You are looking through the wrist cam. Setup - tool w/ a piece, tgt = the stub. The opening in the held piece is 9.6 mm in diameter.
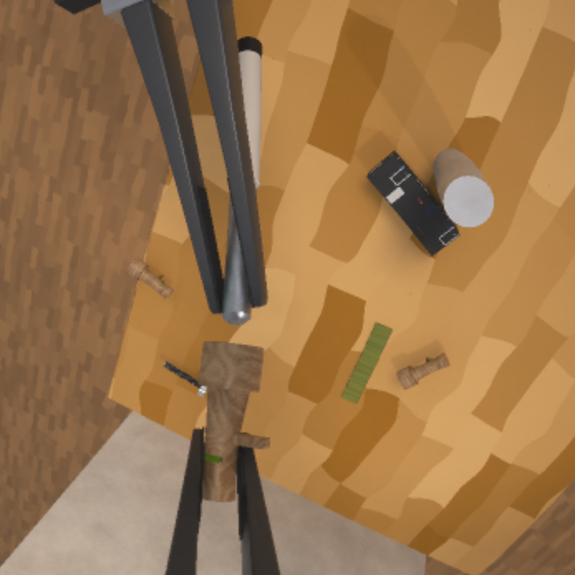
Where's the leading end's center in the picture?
(234, 344)
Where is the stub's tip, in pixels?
(235, 322)
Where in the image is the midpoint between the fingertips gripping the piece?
(220, 439)
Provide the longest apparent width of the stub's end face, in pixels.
18 px
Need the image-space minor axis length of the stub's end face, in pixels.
6 px
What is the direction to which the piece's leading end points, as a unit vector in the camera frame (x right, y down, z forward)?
[0.12, -0.99, 0.04]
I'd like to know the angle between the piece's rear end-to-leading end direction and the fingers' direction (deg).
62°
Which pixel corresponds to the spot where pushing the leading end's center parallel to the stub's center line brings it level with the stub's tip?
(235, 325)
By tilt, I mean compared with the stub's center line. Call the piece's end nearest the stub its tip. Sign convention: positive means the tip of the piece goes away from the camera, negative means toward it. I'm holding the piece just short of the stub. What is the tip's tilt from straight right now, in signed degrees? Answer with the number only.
-14
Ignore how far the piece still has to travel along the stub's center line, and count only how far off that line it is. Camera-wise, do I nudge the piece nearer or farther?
nearer
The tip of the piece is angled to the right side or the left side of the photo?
It is angled to the right side.
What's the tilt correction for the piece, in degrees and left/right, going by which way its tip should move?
3° left
